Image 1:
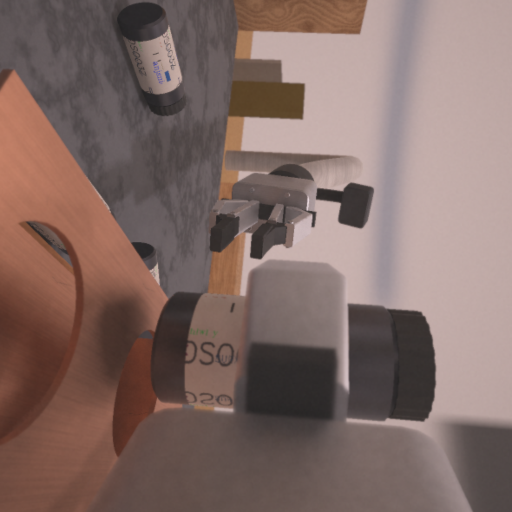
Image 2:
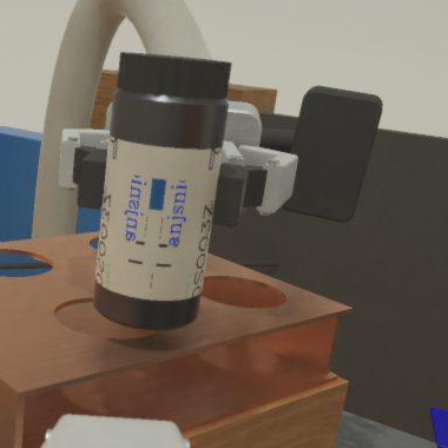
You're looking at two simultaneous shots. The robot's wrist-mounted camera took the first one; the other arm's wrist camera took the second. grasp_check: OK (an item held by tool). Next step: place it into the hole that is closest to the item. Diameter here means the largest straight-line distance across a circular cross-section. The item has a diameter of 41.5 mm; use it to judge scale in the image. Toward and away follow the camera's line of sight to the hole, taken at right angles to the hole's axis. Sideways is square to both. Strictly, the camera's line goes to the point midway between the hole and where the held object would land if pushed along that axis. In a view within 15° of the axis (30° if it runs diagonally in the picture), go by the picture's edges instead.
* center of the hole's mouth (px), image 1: [140, 391]
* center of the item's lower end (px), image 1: [168, 344]
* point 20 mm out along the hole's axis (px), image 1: [192, 395]
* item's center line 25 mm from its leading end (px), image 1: [231, 349]
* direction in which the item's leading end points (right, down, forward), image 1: [-1.00, -0.06, 0.06]
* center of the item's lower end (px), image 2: [144, 312]
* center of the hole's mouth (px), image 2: [108, 316]
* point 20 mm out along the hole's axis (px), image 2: [113, 270]
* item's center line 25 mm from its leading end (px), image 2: [152, 251]
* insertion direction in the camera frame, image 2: [-0.09, 0.94, 0.32]
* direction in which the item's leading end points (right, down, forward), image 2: [-0.09, 0.94, 0.32]
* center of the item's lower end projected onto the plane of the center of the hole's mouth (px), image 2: [142, 330]
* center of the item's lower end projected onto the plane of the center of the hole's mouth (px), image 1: [149, 343]
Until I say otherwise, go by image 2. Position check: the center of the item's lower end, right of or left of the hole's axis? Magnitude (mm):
14.2 mm right
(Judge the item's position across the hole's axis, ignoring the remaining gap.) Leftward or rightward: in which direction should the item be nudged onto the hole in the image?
Leftward
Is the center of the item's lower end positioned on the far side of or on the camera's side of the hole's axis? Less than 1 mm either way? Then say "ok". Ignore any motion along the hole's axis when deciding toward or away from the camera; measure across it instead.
camera's side
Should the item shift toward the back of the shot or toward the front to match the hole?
Toward the back
